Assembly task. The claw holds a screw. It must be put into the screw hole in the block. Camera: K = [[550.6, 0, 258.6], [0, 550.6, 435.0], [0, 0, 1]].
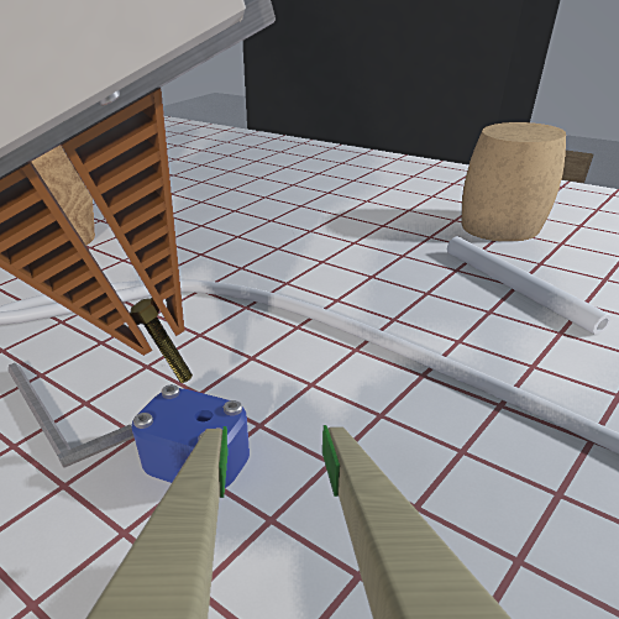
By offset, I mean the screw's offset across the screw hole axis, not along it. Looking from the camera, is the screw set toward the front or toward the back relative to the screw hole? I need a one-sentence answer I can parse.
It is set toward the back.
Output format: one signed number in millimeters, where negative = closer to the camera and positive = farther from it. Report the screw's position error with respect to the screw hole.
11.1
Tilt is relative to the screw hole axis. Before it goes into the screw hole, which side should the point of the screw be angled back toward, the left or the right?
It should be angled back toward the left.
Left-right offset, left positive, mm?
3.7 mm
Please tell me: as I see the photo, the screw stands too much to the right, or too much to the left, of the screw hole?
Too much to the left
